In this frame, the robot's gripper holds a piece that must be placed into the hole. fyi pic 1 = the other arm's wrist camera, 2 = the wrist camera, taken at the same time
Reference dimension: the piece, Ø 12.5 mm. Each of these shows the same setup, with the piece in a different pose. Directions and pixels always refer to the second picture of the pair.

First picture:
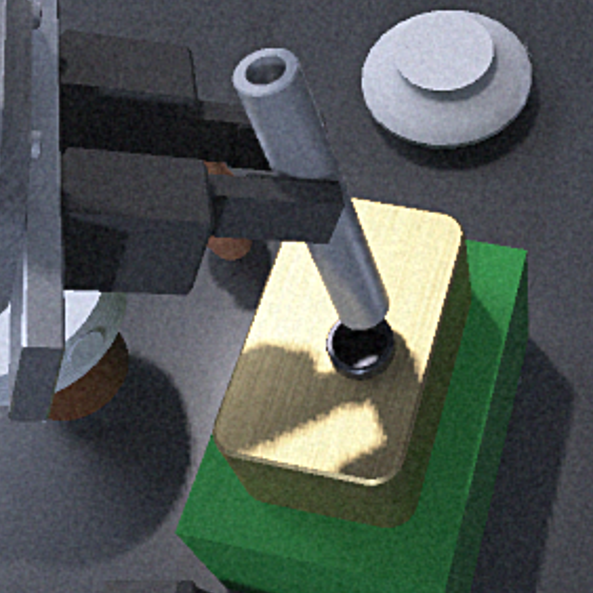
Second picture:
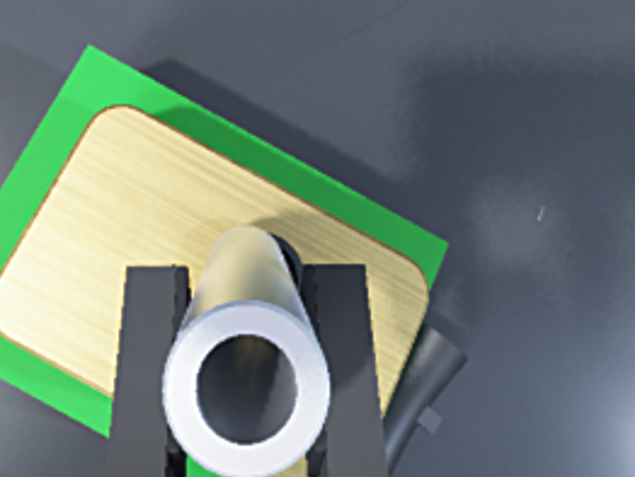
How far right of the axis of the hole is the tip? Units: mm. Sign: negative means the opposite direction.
-4.1
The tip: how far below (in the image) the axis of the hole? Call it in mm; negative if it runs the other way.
-2.9
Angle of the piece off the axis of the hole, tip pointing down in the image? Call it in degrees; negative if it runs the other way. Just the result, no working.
-4.3
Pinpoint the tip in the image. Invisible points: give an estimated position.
(245, 264)

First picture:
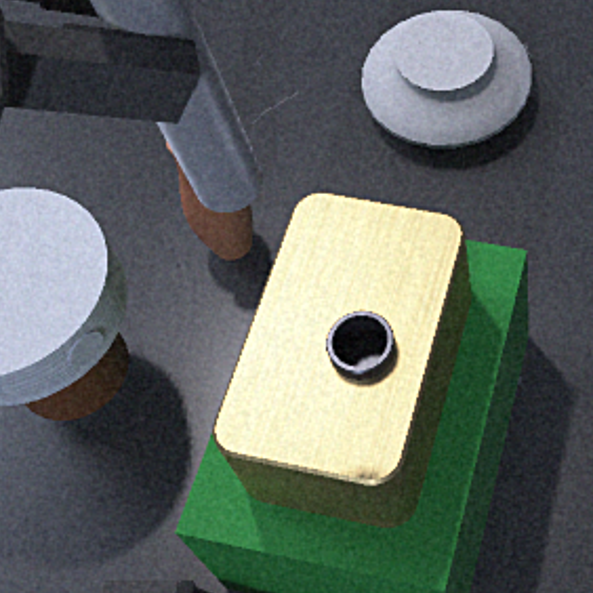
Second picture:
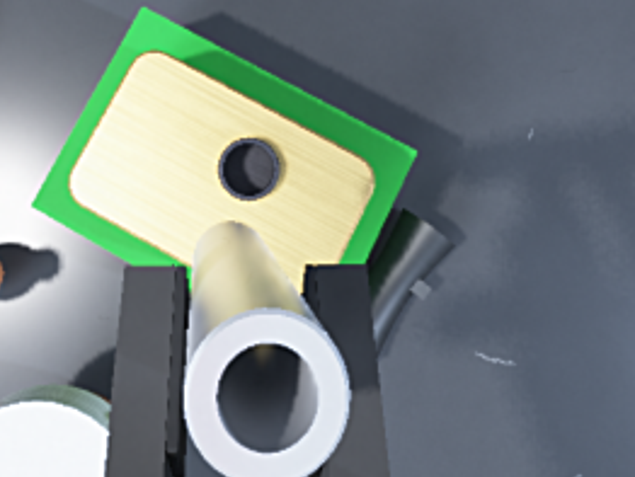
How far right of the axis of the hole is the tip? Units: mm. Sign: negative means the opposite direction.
-3.3
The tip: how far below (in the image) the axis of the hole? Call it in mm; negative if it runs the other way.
14.4
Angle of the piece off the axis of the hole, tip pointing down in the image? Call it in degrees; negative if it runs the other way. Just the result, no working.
-1.2
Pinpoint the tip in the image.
(230, 259)

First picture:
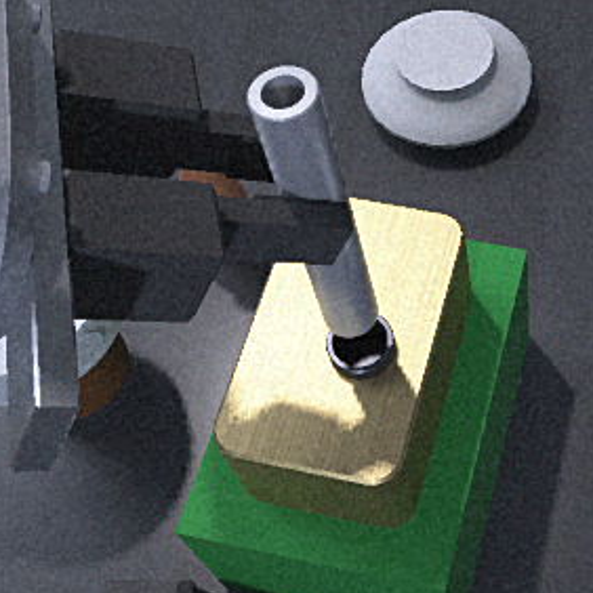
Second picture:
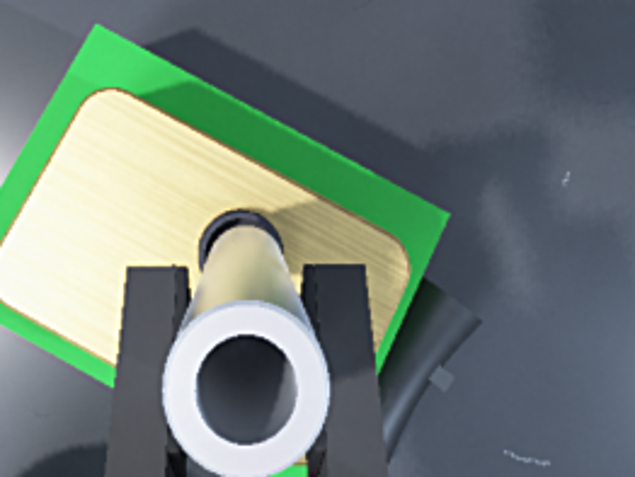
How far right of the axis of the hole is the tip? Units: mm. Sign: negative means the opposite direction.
0.0
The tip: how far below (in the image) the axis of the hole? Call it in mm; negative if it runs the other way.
0.0
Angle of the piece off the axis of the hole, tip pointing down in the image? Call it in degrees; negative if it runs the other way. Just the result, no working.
-0.2
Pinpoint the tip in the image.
(245, 264)

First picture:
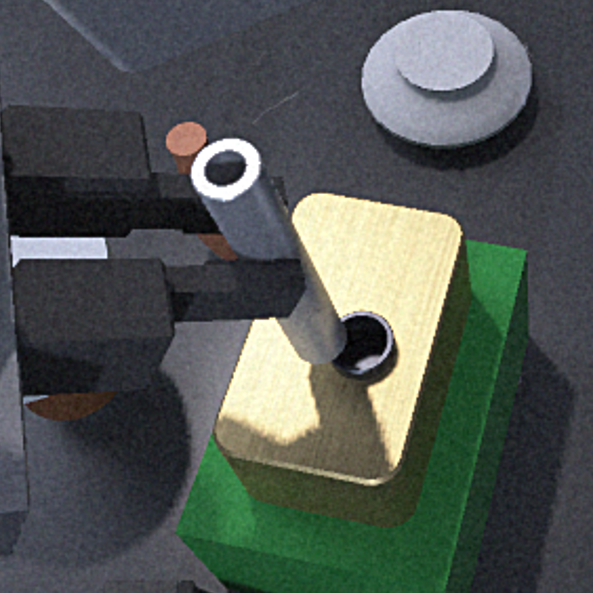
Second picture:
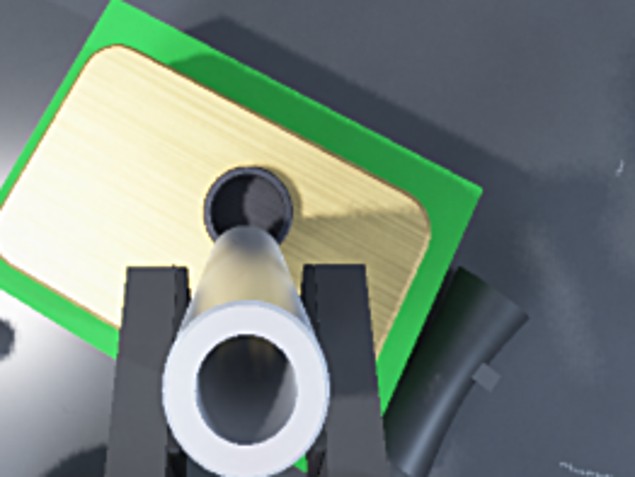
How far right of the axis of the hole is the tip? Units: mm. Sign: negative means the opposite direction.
-0.2
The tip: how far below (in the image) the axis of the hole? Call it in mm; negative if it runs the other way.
8.5
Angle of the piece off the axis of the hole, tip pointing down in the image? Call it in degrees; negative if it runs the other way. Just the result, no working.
-3.4
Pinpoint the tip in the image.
(245, 264)
